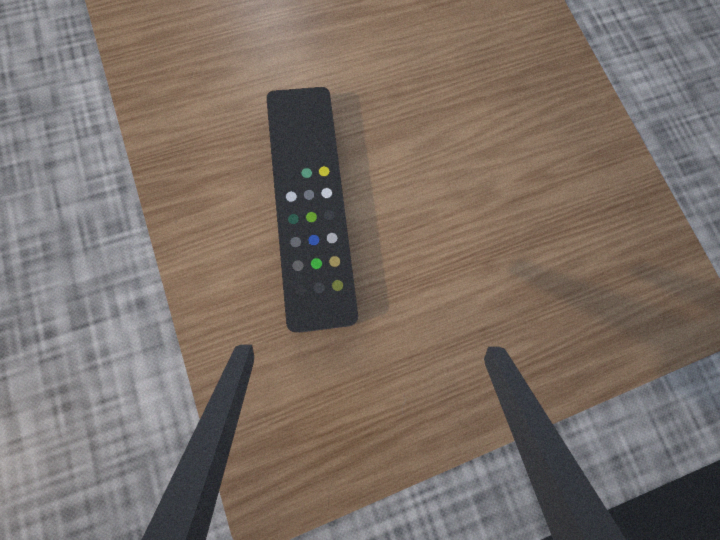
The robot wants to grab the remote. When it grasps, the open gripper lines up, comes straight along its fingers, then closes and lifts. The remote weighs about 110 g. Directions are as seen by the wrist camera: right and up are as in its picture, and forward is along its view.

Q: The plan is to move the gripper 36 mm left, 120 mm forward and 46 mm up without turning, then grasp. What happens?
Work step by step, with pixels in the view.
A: Open fingertips: (254, 242) and (370, 245)
Their height above the table: 10 mm
Way in: clear.
The fingers overlap it by 15 mm from their tips.
Width at the pads: 47 mm
Once gripped, the pads press on it about 10° from head-on.
Weight: about 110 g
Center of mass: (310, 205)
The pads can hold that.
Answer: It's held firmly, and lifts cleanly.
